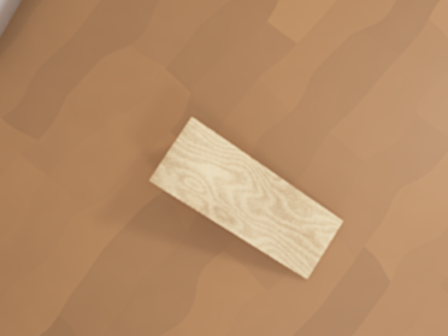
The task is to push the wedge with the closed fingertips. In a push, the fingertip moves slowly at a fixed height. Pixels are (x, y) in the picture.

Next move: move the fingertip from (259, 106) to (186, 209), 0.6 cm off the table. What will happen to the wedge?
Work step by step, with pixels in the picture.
In the picture, it goes mostly down.
The center of mass is at (232, 190).
The push's line passes left of the center of mass.
Pushing down, left of the center of mass, turns it counterclockwise.
Answer: It slides, and turns counterclockwise by about 40° (seen from above).
